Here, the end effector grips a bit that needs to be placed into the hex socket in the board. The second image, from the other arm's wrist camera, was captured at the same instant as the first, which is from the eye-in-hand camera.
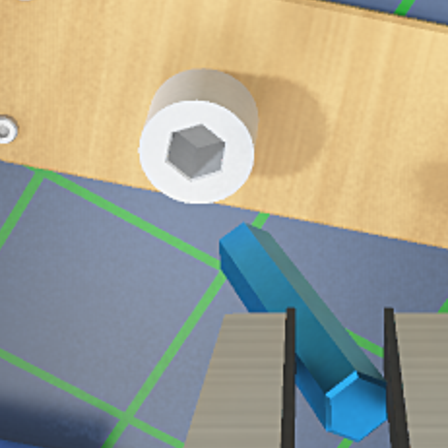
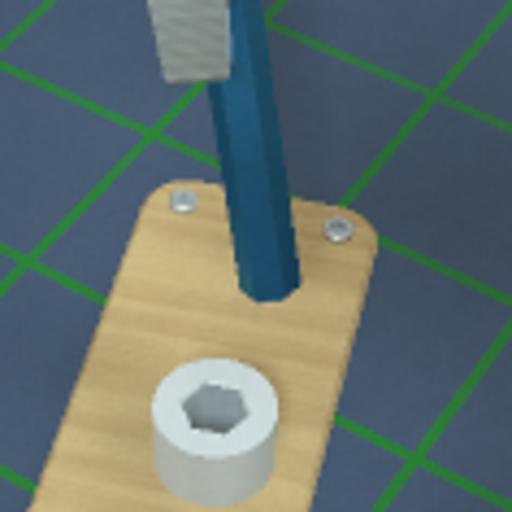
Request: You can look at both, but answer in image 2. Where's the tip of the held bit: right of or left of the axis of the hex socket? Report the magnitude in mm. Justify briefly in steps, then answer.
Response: Tip at (271, 290), hex socket at (215, 407)
Gap along the axis ≈ 12.7 mm
Pushed straight in, it lands at (267, 363)
Its miss has a component of 50.6 px right
Scale that way ≈ 8.53 px/mm
Offset = 50.6 / 8.53 = 5.9 mm
Final answer: Right, 5.9 mm

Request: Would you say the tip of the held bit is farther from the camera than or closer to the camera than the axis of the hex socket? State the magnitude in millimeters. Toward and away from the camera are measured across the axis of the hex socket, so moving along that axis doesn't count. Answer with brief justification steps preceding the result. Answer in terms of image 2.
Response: Image 2: tip at (271, 290), hex socket at (215, 407)
Image 1: tip at (243, 249), hex socket at (196, 152)
Let g be the gap along the axis, d the offset away from image 2's camera, and s the offset to the right in image 2
s ≈ 5.9 mm
In image 2 it looks 13.2 mm out along the axis: 0.63 g + 0.78 d - 0.02 s = 13.2
In image 1 it looks 7.9 mm across the axis (right is positive): 0.98 d + 0.21 s = 7.9
Solving: g = 12.7 mm, d = 6.8 mm
Final answer: Farther, 6.8 mm

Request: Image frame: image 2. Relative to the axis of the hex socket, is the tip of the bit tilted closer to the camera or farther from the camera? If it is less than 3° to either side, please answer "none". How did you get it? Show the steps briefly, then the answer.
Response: If it were straight, the bit would be seen about 42° from end-on
It's seen about 62° from end-on
Its tail end leans 62 - 42 = 20° farther from the camera, so its tip points closer to the camera
Final answer: Closer

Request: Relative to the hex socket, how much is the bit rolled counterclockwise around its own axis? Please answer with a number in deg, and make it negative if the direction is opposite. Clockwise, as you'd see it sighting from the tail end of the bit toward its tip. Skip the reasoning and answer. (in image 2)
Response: +12

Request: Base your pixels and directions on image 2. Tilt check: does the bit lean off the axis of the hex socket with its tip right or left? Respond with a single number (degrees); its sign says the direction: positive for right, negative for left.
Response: +10
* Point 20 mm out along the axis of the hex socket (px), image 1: (178, 237)
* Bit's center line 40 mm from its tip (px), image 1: (357, 407)
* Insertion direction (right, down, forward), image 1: [0.03, -0.30, 0.95]
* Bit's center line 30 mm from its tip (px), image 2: (233, 43)
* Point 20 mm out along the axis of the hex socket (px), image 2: (217, 289)
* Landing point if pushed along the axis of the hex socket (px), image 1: (250, 195)

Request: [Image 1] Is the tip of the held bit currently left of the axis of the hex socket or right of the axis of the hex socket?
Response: Right

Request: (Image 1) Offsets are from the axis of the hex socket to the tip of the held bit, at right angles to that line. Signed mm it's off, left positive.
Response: -7.7 mm
